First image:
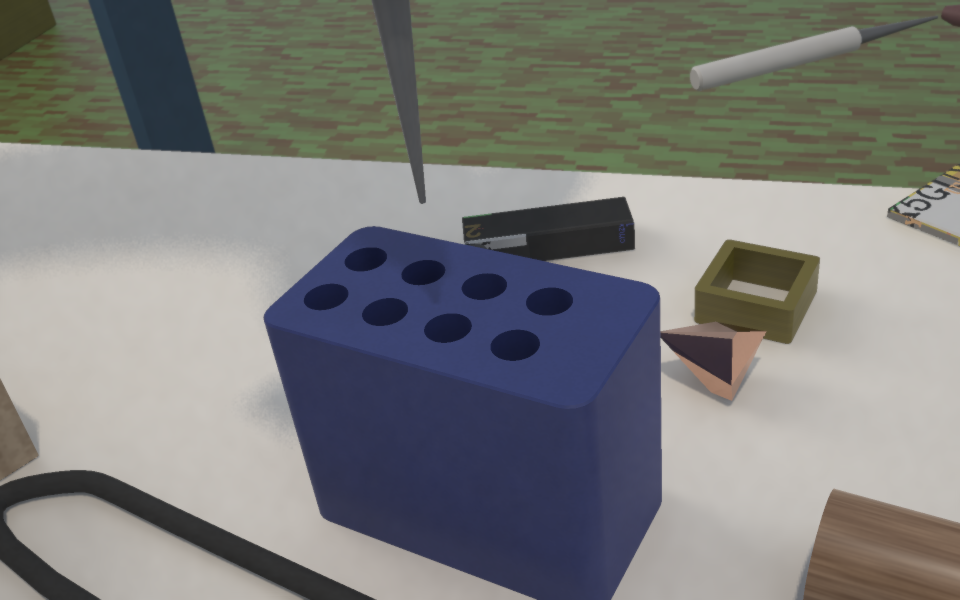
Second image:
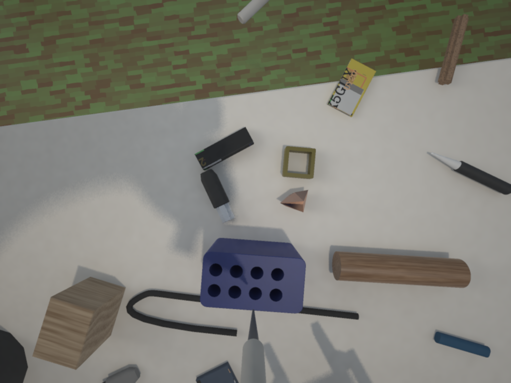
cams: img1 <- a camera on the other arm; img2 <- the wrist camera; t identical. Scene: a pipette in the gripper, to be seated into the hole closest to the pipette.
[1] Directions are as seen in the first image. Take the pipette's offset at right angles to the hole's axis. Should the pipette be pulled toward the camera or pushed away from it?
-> pulled
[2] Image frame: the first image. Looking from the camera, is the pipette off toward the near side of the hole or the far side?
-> Far side
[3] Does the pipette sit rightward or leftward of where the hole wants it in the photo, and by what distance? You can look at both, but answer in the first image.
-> Leftward, 0.9 mm
